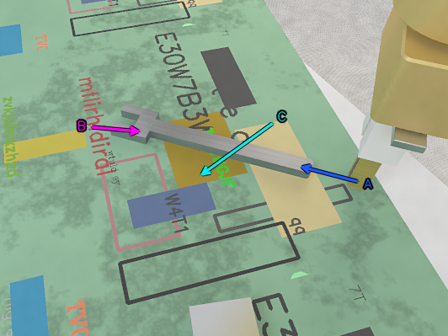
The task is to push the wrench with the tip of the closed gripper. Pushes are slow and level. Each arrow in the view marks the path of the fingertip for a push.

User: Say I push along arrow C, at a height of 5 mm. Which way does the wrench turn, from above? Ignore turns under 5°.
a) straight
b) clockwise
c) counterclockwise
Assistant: b

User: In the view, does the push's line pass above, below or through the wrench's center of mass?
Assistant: Below it

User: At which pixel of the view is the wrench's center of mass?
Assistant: (201, 141)

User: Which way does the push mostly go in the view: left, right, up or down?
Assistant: left
